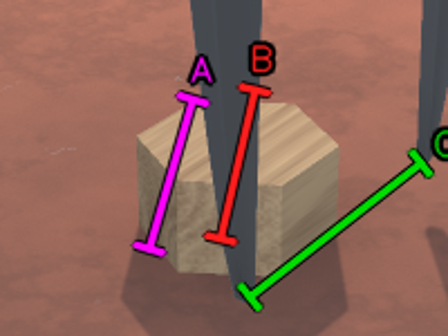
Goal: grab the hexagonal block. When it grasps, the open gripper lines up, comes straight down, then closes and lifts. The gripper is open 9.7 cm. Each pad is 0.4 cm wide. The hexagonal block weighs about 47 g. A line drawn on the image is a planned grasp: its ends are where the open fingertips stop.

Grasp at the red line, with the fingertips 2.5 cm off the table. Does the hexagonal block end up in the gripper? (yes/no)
yes
